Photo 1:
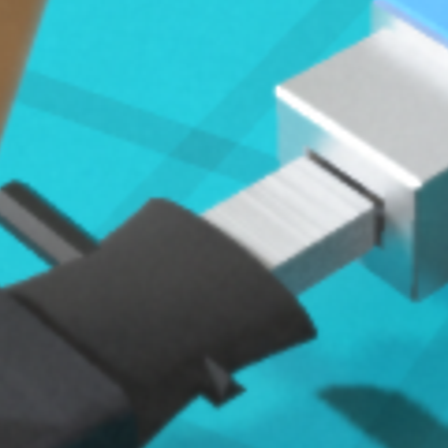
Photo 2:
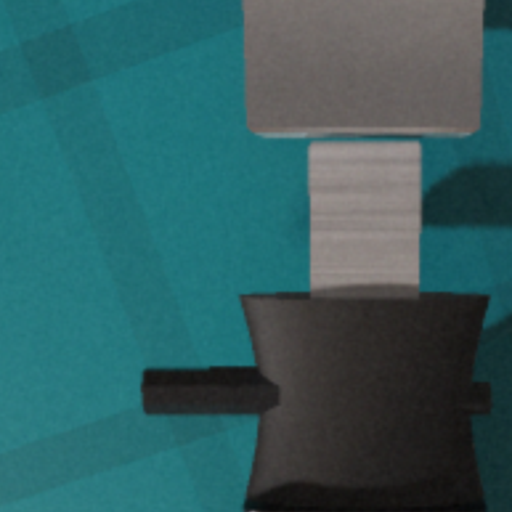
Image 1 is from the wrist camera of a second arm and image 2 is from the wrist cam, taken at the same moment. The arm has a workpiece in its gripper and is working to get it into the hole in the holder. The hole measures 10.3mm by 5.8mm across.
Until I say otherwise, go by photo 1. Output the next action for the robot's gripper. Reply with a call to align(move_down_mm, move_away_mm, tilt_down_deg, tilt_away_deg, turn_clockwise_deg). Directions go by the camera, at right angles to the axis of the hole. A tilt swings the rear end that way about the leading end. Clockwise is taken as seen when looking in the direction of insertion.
align(-0.1, 0.1, 0, 0, 0)
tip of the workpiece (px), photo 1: (340, 200)
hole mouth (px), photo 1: (344, 197)
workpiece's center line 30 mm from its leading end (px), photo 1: (81, 356)
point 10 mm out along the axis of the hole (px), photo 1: (263, 245)
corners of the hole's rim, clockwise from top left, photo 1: (306, 148), (382, 200), (381, 247), (307, 195)
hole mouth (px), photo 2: (363, 135)
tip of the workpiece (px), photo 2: (365, 142)
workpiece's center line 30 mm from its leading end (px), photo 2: (364, 467)
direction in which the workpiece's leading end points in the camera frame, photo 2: [0.00, -0.96, -0.28]
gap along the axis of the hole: 0.6 mm
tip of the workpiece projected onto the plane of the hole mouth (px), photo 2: (365, 135)
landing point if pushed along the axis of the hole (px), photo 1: (345, 197)
